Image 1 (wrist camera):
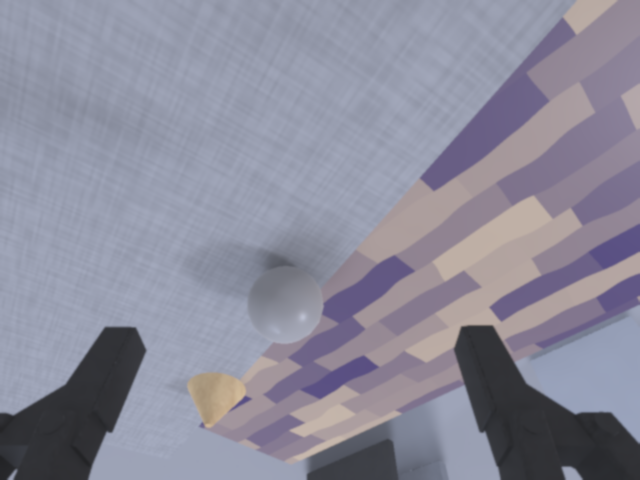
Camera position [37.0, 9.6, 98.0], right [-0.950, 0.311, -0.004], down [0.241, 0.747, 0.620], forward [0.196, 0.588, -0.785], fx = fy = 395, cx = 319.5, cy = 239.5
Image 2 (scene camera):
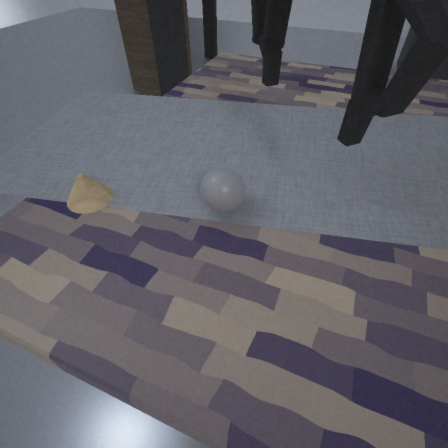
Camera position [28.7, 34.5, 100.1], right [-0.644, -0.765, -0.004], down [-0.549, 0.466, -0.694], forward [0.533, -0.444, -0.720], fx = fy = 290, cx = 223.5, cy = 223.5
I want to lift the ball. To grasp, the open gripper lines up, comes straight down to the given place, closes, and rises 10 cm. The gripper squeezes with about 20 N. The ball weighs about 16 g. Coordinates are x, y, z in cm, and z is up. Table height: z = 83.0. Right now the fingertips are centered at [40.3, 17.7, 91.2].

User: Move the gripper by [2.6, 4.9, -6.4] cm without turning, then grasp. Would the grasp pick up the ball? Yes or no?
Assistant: Yes
